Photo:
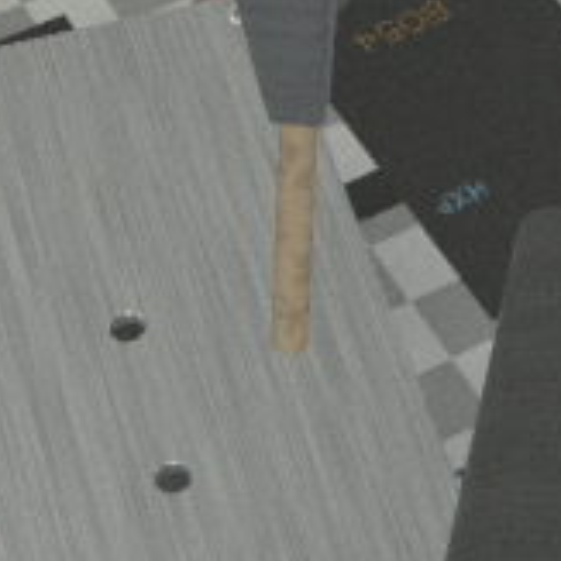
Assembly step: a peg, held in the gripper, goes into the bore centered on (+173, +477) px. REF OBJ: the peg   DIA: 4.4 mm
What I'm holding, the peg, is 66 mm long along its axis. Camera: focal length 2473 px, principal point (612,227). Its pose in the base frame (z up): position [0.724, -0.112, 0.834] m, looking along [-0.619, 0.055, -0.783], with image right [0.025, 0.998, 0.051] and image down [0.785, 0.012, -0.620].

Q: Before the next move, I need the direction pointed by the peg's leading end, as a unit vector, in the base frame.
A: [0.34, -0.06, -0.94]

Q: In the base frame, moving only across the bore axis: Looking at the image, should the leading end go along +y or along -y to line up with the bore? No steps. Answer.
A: -y

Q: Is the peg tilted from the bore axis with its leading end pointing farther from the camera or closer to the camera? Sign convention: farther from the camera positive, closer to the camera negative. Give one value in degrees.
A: -19.0

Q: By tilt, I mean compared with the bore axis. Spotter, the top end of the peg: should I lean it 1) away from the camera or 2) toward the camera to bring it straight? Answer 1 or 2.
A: 2

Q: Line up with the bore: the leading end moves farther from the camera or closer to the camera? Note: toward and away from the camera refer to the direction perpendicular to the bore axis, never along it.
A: farther

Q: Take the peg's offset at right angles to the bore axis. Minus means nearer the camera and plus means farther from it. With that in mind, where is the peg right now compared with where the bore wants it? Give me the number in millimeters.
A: -5 mm

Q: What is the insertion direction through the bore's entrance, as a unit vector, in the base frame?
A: [0.00, 0.00, -1.00]

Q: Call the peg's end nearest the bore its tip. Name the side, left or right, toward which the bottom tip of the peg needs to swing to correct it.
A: right

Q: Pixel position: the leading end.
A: (289,346)

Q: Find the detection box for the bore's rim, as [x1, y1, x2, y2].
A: [155, 462, 190, 492]

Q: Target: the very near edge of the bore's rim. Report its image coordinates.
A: (174,491)

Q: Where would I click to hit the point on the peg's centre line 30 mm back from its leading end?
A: (298,132)

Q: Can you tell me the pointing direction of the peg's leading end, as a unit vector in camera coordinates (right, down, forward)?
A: [-0.10, 0.85, 0.52]

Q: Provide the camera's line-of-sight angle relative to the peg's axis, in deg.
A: 55.2°

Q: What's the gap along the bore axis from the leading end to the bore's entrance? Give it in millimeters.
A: 32 mm

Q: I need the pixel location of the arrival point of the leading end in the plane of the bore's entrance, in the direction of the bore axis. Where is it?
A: (301,488)

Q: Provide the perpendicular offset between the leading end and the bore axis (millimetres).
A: 17 mm
